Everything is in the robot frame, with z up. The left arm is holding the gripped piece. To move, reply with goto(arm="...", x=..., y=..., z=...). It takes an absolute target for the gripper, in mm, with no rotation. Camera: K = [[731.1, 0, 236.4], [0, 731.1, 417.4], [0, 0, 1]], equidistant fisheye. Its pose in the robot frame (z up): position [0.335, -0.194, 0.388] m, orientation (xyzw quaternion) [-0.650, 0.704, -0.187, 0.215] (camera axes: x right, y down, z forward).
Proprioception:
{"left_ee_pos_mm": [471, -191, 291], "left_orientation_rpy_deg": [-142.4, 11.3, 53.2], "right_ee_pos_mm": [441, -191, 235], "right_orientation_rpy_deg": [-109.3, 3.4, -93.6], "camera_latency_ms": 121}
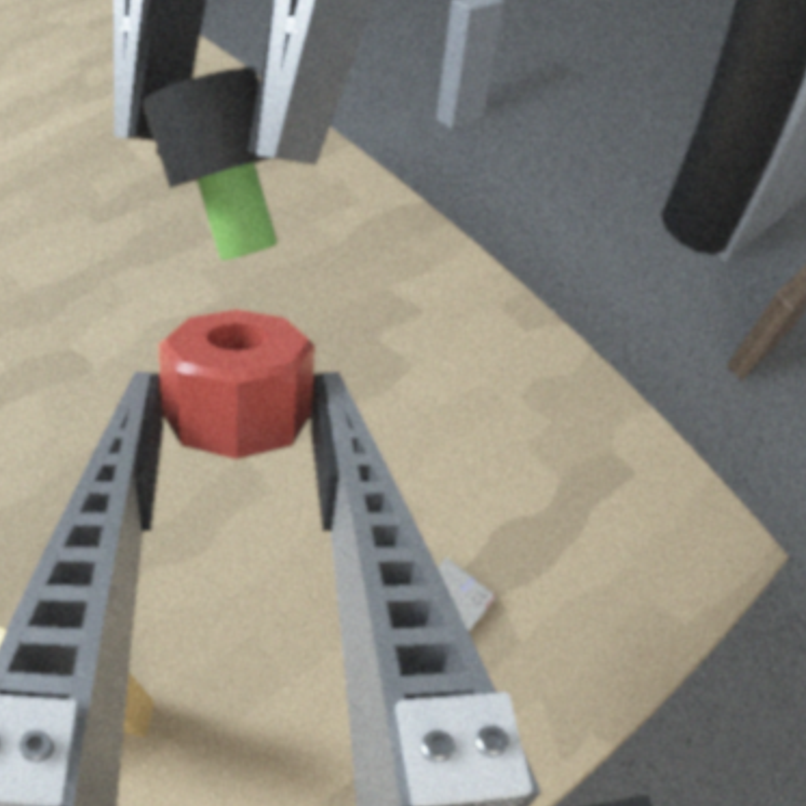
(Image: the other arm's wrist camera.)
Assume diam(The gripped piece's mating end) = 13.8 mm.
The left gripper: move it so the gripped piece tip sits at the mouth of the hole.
goto(arm="left", x=464, y=-186, z=270)
